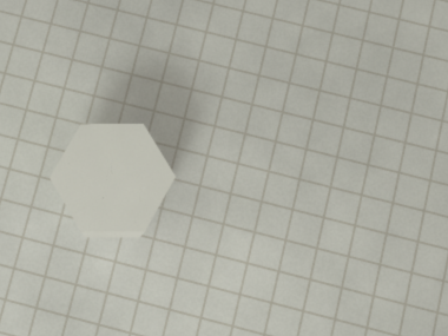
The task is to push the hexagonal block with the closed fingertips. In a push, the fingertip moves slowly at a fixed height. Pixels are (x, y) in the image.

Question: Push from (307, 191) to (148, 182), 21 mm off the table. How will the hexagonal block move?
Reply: It slides along with almost no turn.
